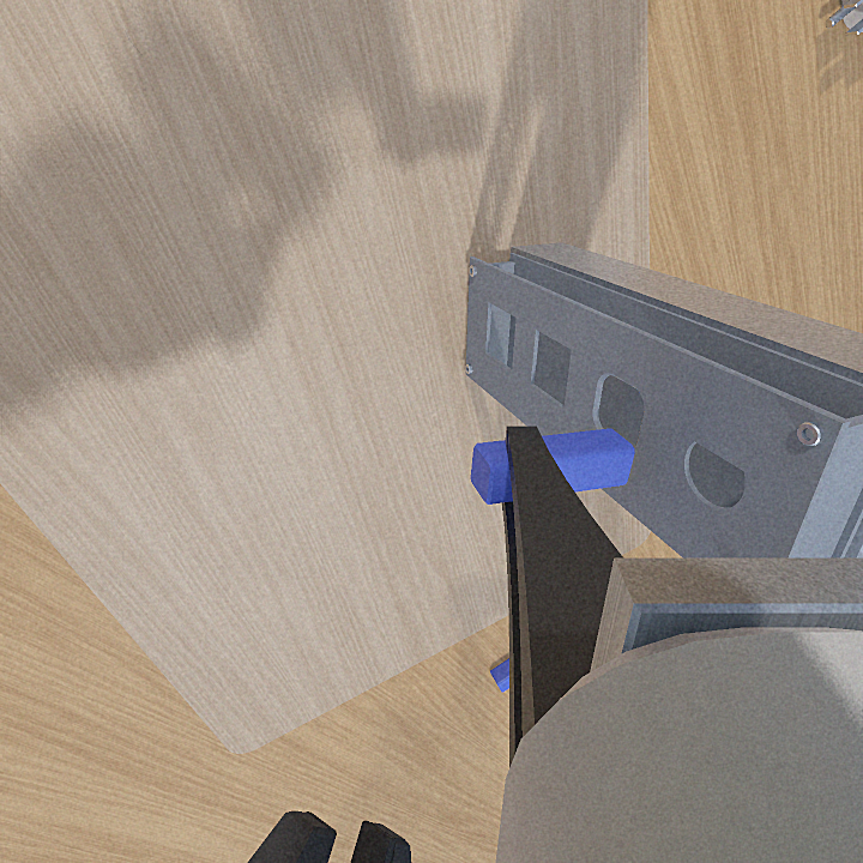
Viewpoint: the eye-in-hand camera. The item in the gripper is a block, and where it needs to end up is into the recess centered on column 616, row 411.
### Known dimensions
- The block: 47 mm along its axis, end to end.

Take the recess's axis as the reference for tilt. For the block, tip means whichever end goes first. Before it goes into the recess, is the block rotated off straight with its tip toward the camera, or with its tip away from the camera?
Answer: It's rotated with its tip toward the camera.
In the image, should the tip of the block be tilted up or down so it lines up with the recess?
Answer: up
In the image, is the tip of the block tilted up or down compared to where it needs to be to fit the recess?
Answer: down
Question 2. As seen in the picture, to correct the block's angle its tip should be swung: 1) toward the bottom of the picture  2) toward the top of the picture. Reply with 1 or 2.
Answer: 2
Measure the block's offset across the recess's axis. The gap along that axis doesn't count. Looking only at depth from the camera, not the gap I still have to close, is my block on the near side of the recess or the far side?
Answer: It's on the near side.
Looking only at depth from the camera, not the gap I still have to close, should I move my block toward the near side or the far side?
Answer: Toward the far side.
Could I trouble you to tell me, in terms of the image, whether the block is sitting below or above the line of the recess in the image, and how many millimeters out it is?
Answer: Below, 14.2 mm
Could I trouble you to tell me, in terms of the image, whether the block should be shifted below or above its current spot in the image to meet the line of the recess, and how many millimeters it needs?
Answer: Above, 14.2 mm
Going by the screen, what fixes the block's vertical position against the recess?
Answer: Bring it higher
